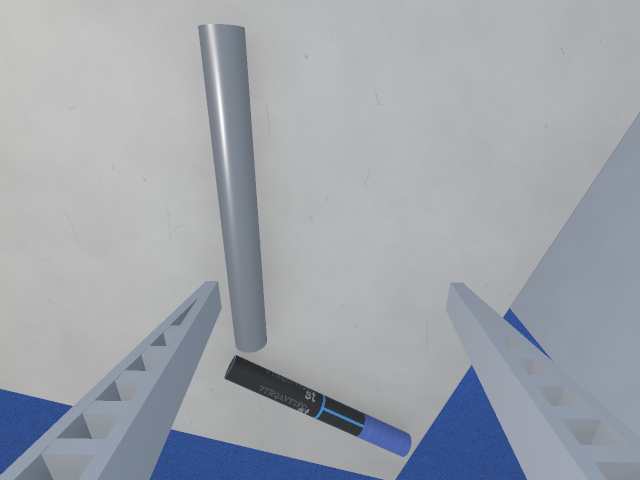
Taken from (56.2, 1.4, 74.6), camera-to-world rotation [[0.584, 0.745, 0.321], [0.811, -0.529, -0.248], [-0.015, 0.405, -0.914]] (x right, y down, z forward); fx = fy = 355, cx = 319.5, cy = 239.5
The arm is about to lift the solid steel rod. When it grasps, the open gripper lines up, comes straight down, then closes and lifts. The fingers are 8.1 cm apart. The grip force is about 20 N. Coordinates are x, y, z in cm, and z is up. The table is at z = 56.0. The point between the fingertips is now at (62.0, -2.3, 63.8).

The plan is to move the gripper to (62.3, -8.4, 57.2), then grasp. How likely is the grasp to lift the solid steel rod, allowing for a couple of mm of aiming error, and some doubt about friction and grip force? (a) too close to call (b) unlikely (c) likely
a

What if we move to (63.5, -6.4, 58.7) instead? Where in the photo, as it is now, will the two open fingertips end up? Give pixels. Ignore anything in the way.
(209, 299) and (361, 300)

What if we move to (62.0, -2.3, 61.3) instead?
(236, 262) and (428, 263)

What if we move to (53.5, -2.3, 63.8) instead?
(16, 84) and (304, 84)
